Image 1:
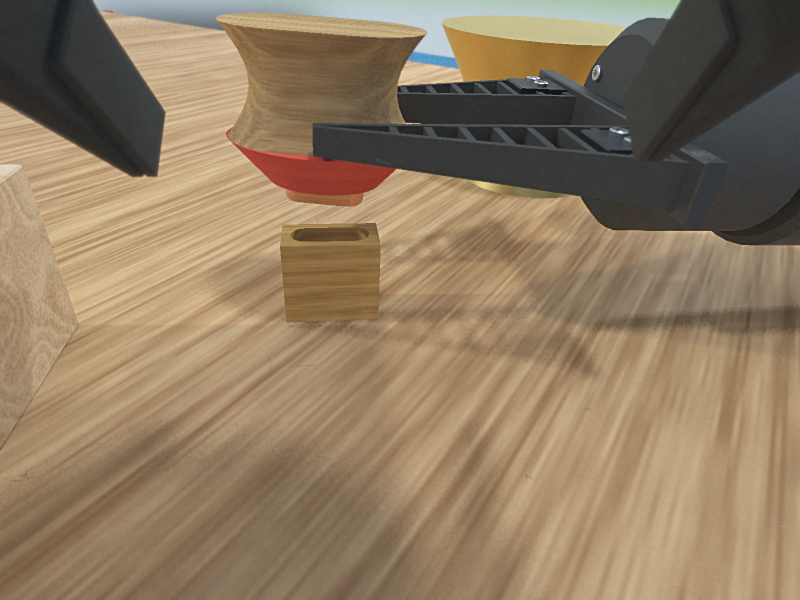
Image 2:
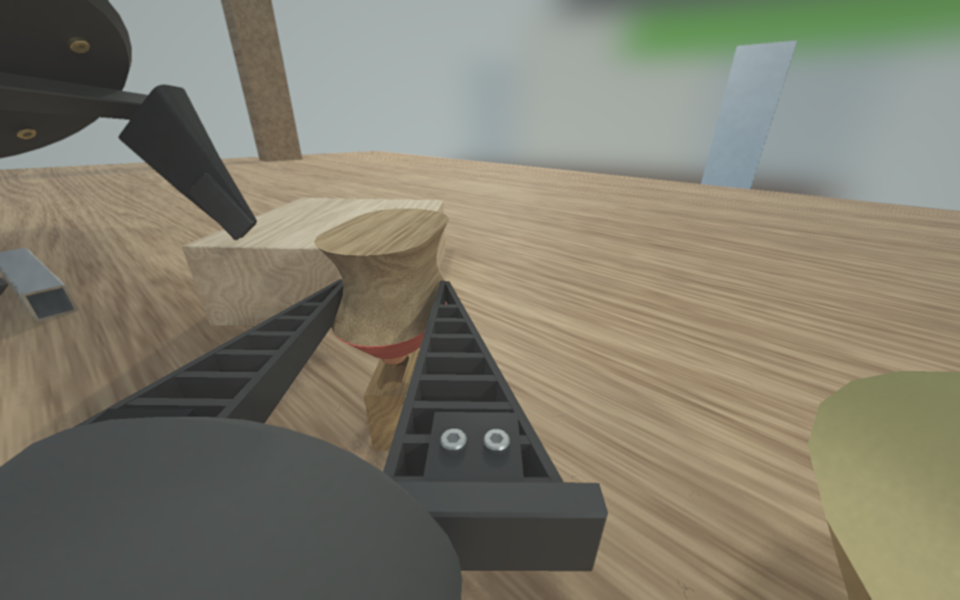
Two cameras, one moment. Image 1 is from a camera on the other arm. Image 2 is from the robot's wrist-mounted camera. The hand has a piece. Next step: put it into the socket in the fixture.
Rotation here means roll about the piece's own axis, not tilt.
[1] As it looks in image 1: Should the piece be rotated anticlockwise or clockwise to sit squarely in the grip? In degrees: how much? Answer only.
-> 12° anticlockwise
